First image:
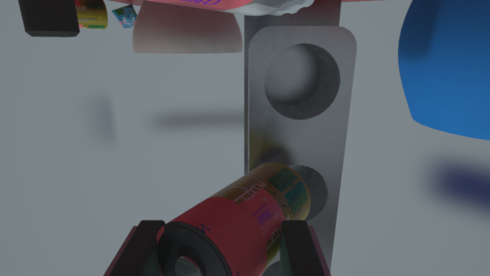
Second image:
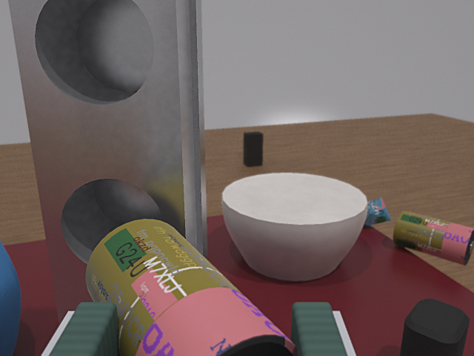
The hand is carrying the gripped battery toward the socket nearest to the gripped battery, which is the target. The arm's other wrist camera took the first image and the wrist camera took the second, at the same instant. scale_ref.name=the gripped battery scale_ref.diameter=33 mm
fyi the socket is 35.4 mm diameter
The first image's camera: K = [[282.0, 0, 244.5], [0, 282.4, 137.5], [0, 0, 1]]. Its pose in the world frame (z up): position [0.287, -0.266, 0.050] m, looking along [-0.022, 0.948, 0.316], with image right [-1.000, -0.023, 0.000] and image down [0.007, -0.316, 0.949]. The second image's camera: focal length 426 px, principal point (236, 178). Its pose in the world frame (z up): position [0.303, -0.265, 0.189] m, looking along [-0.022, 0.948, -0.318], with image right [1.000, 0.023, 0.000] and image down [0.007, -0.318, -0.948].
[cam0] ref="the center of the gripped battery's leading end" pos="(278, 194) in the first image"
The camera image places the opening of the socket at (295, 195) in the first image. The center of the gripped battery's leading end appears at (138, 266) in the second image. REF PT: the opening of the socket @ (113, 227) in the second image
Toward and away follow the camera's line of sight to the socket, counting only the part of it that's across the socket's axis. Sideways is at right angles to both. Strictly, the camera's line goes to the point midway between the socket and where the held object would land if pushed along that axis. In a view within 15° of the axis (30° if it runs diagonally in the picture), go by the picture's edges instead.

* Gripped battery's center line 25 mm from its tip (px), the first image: (251, 218)
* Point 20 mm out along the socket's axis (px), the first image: (302, 217)
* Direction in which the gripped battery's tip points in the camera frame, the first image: [0.53, -0.22, 0.82]
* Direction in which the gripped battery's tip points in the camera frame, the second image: [-0.53, -0.31, 0.79]
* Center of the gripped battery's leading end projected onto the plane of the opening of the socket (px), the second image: (146, 247)
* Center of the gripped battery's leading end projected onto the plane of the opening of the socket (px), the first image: (275, 182)
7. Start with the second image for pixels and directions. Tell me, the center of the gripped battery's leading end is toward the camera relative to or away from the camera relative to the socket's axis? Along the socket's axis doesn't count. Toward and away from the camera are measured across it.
Away
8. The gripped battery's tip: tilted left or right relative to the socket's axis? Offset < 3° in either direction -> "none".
Left
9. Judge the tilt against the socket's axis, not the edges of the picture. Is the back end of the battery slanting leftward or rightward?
It slants rightward.
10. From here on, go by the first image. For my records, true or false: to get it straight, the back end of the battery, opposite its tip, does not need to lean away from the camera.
False
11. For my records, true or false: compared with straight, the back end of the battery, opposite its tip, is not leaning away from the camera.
True
